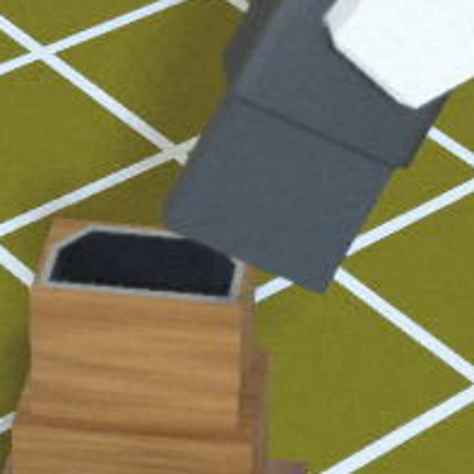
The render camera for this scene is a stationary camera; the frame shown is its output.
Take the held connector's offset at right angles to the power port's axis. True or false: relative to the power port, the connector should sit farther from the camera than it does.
True

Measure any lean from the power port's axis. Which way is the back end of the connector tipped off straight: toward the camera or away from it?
The back end is tipped away from the camera.

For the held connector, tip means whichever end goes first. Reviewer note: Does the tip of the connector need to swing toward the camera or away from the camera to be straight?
The tip needs to swing 14° away from the camera.

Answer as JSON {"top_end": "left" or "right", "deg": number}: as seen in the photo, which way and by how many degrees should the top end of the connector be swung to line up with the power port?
{"top_end": "left", "deg": 26}

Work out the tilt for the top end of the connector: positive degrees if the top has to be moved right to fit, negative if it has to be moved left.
-26°

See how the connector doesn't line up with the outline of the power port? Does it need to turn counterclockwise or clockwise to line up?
clockwise

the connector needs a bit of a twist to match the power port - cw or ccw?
cw

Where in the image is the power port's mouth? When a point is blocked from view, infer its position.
[146, 262]

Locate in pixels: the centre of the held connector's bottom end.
[240, 244]

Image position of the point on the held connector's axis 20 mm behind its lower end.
[321, 99]

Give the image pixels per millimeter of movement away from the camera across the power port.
5.3

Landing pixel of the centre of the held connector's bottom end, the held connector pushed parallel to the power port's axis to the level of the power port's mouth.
[238, 285]

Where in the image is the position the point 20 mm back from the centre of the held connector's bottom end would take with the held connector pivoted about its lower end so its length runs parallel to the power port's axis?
[245, 102]
